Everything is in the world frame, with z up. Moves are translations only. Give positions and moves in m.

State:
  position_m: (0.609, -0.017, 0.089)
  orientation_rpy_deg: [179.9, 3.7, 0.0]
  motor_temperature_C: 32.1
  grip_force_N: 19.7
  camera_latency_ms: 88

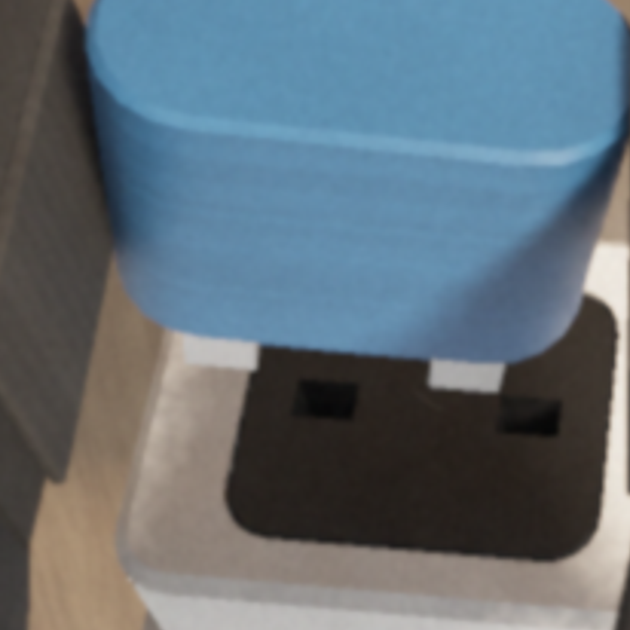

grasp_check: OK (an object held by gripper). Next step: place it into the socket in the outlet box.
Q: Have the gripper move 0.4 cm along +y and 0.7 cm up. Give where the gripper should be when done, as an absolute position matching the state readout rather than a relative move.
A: (0.609, -0.013, 0.096)
